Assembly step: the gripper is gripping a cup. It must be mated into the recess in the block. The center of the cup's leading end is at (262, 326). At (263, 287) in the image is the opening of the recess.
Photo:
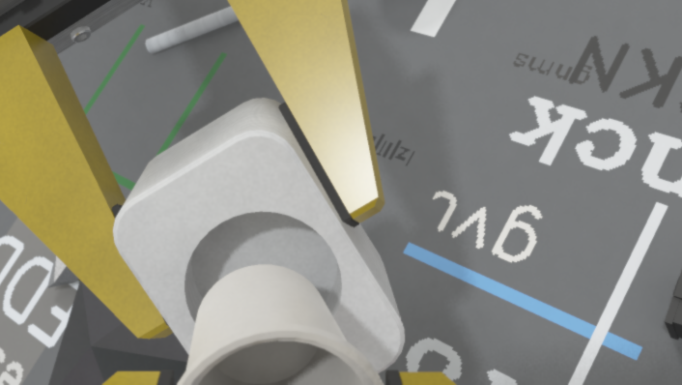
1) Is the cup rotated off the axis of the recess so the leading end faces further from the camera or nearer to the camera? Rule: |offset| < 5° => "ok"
ok
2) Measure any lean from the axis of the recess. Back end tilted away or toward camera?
away
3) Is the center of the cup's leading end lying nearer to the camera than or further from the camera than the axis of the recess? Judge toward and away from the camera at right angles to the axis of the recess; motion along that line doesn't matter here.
further
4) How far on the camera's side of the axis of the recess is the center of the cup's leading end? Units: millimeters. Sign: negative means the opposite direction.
-3.0
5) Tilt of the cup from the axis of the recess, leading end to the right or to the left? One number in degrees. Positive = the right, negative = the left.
-6
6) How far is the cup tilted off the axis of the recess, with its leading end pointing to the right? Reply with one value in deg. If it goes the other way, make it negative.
-6
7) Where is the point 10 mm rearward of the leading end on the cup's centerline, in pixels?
(266, 355)
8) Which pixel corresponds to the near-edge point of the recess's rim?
(266, 211)
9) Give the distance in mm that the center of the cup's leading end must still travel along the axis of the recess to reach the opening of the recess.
10.1 mm
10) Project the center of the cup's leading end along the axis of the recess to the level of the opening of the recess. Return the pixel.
(263, 303)
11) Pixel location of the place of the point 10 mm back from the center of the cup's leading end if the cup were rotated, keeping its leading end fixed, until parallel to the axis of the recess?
(260, 352)
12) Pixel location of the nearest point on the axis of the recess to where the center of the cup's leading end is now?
(262, 309)
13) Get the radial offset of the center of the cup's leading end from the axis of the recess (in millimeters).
3.0
